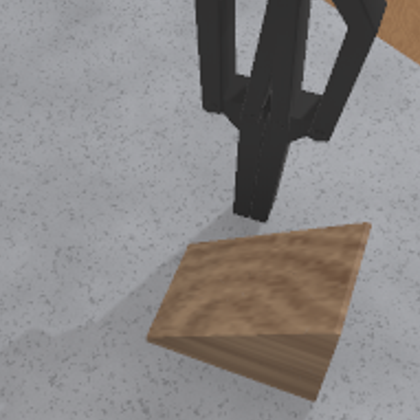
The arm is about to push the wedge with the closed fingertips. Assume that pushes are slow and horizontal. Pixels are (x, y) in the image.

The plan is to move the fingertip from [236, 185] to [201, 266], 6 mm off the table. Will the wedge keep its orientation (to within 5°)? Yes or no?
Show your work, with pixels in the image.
In the image, it goes mostly down.
The center of mass is at [276, 304]. Projected to the push's height, it's at [273, 319].
The push's line passes left of the center of mass.
Pushing down, left of the center of mass, turns it counterclockwise.
Answer: No
